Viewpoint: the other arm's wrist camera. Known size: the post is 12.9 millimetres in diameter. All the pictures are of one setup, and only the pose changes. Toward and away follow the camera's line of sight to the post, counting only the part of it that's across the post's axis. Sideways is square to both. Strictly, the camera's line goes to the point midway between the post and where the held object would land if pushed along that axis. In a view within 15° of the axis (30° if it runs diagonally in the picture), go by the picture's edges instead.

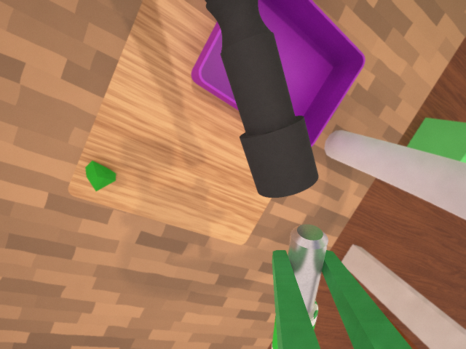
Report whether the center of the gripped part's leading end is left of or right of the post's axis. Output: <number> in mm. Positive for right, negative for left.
-10.4
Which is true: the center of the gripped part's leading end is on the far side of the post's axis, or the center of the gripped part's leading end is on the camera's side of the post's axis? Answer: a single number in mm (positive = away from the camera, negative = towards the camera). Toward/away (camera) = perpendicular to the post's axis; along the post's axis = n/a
12.3
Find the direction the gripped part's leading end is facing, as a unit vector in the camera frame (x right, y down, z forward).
[0.32, 0.90, 0.28]
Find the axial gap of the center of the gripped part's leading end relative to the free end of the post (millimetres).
11.6

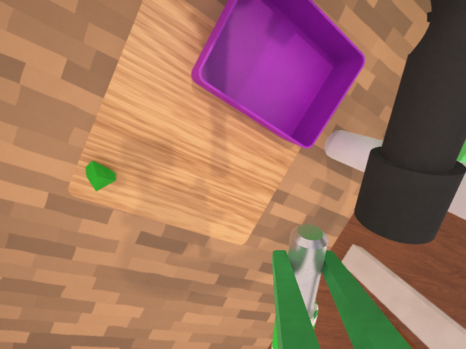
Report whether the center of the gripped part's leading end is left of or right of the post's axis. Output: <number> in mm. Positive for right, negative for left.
23.5
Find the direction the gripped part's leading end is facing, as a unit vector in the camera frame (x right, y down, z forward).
[-0.01, 0.90, 0.43]
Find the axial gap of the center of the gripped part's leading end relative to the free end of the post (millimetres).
5.1

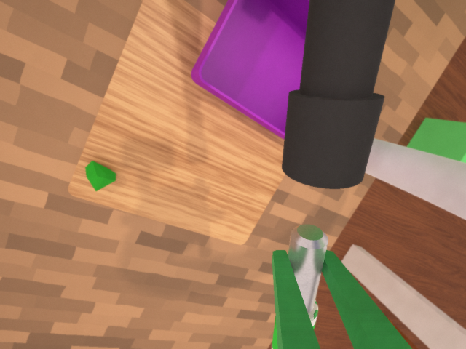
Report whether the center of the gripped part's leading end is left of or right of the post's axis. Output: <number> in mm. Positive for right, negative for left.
0.0
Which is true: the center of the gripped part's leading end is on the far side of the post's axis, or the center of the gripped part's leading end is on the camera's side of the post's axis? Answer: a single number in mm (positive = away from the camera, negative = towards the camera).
0.0
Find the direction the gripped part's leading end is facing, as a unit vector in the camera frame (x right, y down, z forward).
[0.00, 0.90, 0.43]
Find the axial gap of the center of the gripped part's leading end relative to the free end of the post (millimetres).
23.8
